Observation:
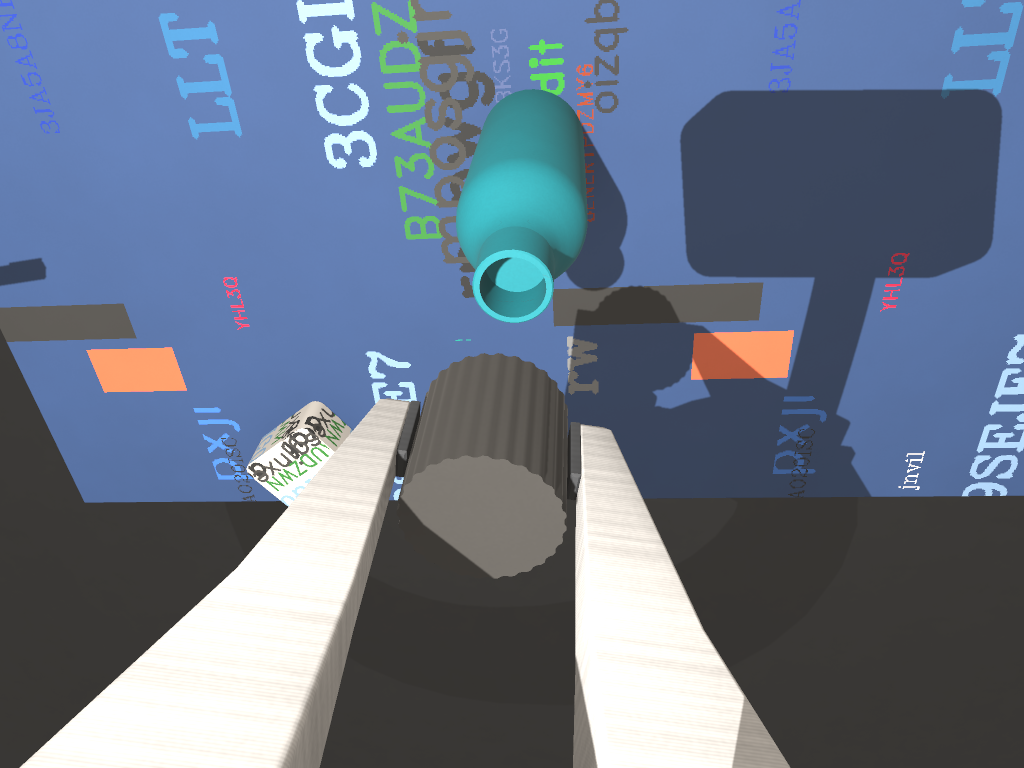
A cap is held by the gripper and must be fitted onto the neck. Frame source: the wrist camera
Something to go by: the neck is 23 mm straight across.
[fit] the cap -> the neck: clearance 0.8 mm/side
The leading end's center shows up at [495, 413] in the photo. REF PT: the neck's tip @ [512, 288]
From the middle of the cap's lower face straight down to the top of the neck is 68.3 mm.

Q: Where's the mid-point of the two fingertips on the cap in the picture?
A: [494, 423]
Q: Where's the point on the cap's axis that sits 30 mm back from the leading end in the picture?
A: [481, 518]
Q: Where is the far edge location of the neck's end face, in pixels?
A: [508, 322]
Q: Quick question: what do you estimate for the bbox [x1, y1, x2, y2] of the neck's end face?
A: [473, 252, 551, 322]
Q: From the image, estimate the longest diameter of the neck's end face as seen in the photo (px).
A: 78 px
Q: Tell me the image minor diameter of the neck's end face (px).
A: 70 px
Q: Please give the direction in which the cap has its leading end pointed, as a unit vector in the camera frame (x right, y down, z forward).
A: [0.07, -0.57, 0.82]
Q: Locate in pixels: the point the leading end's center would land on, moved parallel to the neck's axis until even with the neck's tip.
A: [515, 269]
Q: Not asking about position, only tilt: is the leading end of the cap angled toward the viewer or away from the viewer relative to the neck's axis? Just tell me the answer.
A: Toward
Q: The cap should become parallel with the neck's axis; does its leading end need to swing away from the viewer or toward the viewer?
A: Away
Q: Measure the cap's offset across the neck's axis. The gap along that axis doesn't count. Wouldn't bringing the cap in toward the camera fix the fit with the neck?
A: No
